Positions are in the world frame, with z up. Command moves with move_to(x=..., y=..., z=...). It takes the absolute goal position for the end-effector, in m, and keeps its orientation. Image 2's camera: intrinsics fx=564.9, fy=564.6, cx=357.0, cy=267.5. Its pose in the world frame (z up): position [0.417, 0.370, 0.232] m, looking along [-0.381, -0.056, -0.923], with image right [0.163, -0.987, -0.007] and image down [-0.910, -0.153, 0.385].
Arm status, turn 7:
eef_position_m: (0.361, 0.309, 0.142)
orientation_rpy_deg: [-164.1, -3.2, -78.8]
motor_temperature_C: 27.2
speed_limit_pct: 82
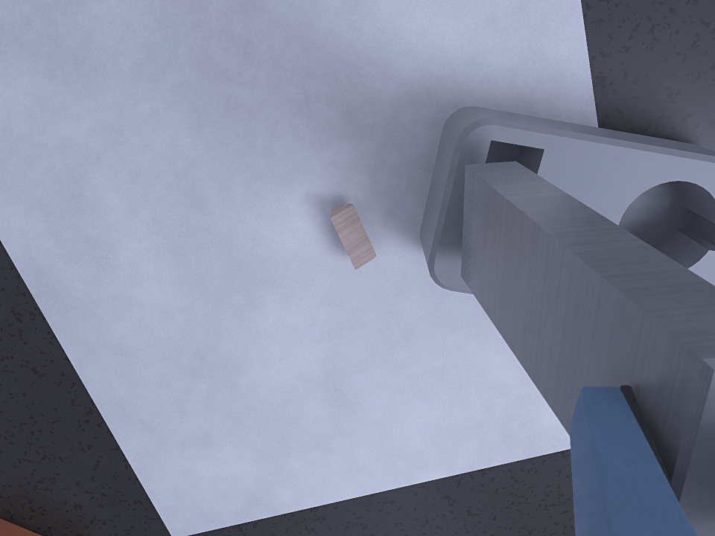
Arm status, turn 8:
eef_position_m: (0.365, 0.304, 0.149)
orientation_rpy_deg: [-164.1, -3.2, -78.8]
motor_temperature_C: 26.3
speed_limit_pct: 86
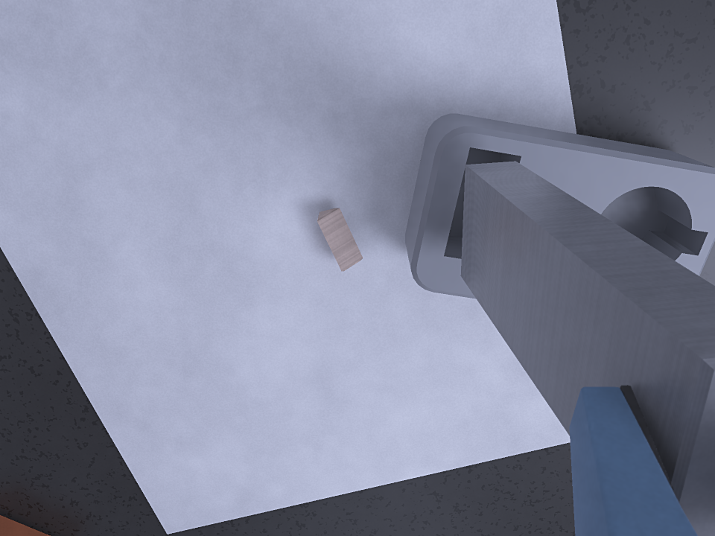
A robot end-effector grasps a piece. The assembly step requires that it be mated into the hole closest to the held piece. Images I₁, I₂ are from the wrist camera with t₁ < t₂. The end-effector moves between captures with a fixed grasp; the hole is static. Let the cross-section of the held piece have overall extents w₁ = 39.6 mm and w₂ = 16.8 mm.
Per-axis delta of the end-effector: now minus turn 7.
(0.004, -0.005, 0.007)
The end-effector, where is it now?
(0.365, 0.304, 0.149)
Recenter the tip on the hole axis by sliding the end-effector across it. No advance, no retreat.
move_to(x=0.365, y=0.303, z=0.149)
